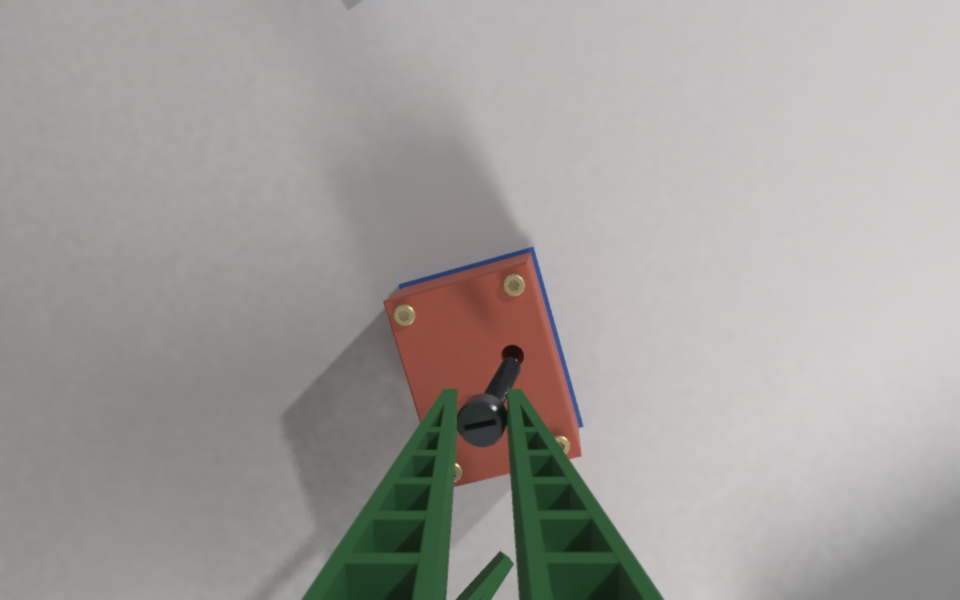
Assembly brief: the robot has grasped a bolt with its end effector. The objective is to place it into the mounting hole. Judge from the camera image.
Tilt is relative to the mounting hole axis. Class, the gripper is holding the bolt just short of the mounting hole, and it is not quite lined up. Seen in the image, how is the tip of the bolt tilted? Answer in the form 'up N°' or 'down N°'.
up 4.5°
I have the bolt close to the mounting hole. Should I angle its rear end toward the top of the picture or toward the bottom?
Top
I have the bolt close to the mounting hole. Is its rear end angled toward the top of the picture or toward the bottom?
Bottom
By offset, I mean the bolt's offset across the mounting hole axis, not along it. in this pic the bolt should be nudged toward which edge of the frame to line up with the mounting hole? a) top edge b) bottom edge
a
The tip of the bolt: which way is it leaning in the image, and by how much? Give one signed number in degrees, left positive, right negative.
-6.3°
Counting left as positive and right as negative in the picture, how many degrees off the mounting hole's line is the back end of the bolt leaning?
6.3°
